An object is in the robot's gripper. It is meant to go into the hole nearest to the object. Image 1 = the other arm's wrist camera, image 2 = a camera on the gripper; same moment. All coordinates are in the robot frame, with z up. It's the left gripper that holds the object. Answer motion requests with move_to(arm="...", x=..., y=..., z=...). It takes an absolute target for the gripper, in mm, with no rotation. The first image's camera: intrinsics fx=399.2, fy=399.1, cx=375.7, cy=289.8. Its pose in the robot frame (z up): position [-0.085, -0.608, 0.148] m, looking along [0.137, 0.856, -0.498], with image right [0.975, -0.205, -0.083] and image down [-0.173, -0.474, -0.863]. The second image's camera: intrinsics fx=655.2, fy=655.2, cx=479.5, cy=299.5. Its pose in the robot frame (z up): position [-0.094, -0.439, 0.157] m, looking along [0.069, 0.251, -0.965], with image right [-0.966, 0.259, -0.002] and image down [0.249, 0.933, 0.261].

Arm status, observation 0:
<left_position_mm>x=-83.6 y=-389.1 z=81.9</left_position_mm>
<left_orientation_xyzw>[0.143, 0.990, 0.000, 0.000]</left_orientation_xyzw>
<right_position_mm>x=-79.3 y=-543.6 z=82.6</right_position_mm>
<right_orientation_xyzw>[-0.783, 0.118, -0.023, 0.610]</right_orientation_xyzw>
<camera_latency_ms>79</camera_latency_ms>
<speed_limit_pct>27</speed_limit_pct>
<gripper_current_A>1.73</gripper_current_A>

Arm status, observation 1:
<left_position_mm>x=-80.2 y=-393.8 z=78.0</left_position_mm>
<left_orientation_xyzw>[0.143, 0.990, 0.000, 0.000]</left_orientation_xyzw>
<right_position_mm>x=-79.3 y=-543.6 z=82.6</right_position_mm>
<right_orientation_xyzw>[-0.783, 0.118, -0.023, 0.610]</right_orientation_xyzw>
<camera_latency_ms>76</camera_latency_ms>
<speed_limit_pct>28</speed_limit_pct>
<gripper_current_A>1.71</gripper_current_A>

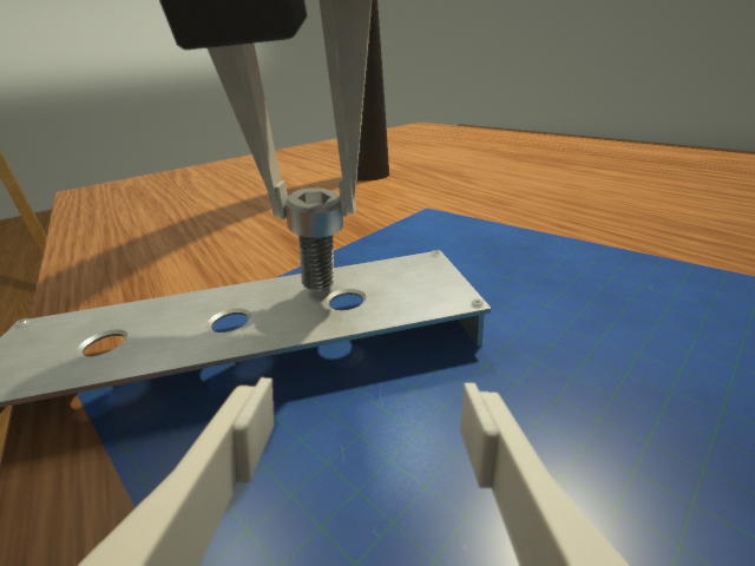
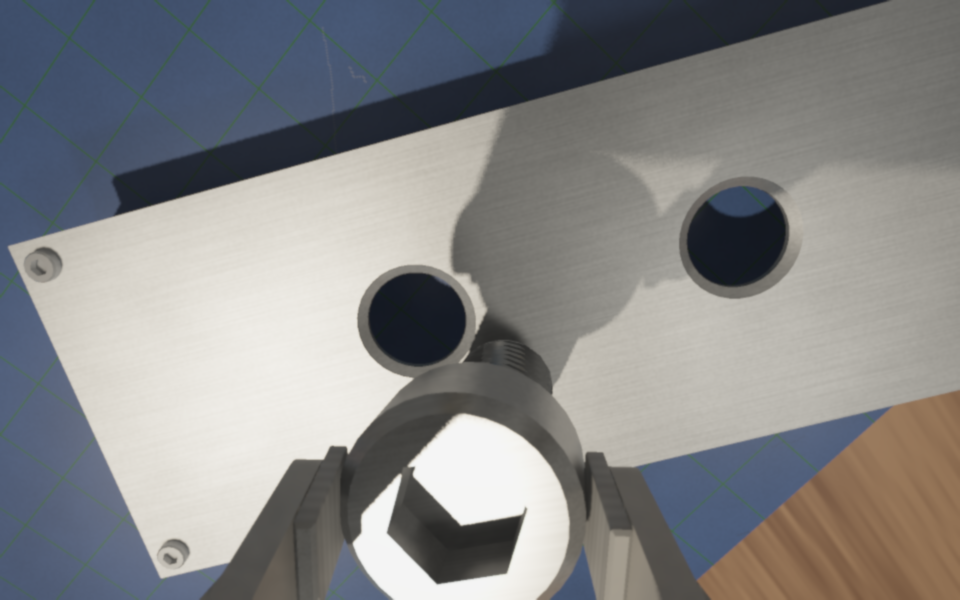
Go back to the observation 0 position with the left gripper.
move_to(arm="left", x=-83.6, y=-389.1, z=81.9)
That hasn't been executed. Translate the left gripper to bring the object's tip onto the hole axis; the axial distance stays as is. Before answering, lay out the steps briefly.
Now at x=-80.2 y=-393.8 z=78.0
Move by x=14.5 y=-15.8 z=0.0
x: -80.2 + 14.5 = -65.7
y: -393.8 - 15.8 = -409.6
z: 78.0 + 0.0 = 78.0
Final answer: move_to(arm="left", x=-65.7, y=-409.6, z=78.0)
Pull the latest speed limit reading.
28%
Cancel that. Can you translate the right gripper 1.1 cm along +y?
move_to(arm="right", x=-79.3, y=-532.6, z=82.6)
